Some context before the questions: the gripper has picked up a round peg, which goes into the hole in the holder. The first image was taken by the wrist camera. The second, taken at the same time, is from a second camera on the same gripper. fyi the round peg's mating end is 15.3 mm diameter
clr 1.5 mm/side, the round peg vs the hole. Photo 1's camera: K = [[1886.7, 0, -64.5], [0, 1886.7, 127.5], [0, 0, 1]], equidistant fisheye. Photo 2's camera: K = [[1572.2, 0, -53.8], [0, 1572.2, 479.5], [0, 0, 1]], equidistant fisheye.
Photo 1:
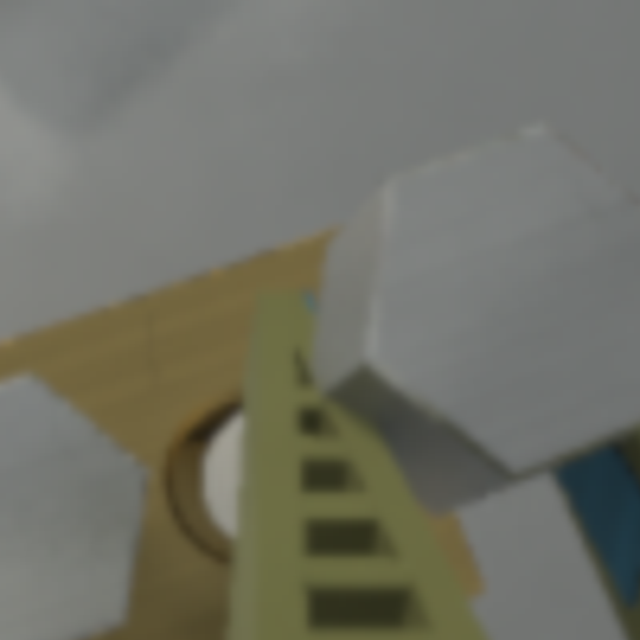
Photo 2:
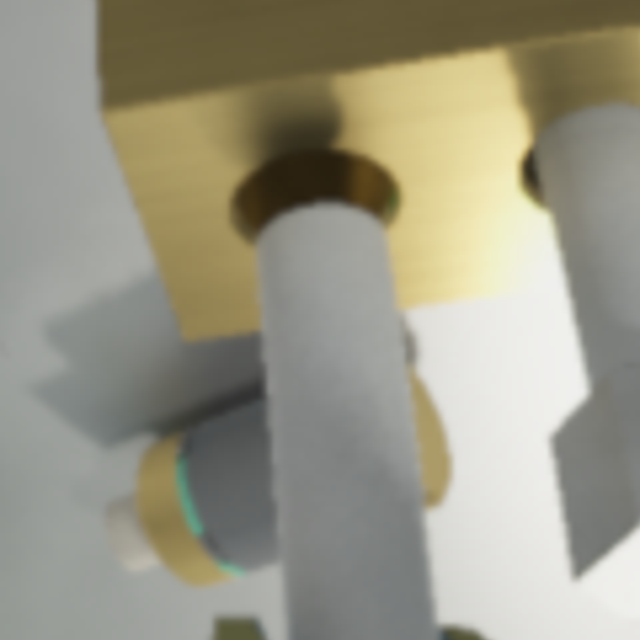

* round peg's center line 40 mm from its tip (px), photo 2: [356, 564]

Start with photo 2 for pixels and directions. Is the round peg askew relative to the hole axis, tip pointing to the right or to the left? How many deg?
0.0°
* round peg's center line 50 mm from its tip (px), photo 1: [405, 388]
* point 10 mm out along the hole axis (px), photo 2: [324, 274]
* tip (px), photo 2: [321, 248]
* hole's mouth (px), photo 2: [315, 206]

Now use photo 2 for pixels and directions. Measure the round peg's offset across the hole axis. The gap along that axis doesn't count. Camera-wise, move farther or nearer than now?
Farther

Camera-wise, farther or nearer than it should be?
Nearer
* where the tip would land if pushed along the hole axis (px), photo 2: [315, 198]
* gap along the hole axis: 7.4 mm
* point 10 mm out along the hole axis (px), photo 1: [275, 463]
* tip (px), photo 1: [272, 480]
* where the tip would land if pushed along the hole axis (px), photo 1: [258, 490]
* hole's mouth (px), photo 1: [255, 477]

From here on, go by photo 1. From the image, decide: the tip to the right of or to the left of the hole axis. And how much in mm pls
right, 0.3 mm
